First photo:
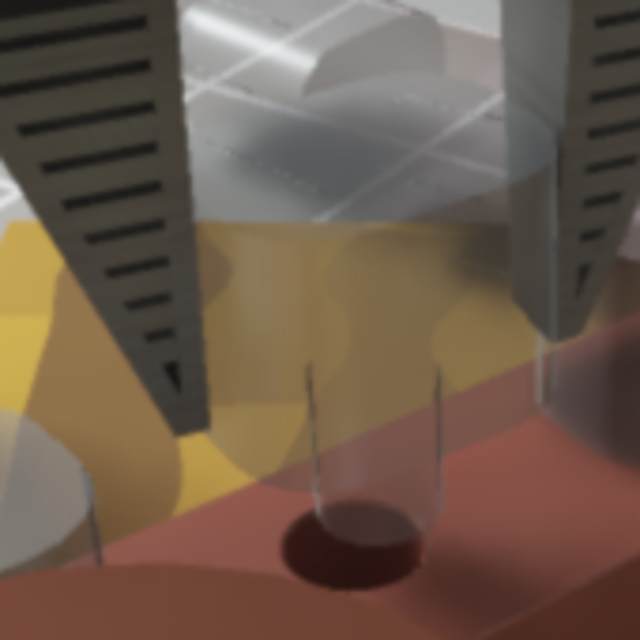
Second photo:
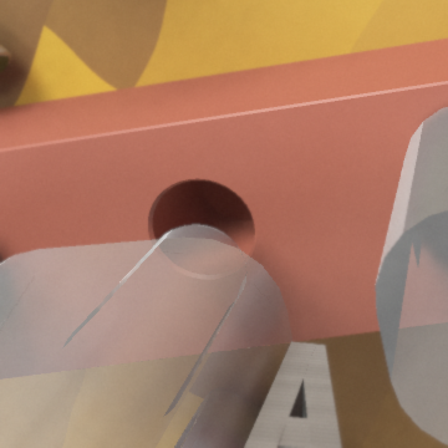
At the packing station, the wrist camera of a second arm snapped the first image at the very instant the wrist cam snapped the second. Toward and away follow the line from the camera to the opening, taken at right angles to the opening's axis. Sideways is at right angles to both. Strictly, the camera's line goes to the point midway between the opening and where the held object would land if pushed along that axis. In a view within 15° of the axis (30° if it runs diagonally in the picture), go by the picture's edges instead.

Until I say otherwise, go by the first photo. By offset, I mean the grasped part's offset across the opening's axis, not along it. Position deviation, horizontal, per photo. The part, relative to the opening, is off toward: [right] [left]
Right
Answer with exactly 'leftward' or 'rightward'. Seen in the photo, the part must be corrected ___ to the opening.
leftward
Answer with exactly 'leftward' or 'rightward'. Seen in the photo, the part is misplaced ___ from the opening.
rightward
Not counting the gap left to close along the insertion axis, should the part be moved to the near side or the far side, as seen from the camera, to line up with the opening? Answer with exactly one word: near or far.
far
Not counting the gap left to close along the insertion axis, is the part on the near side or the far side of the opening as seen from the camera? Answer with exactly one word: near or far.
near
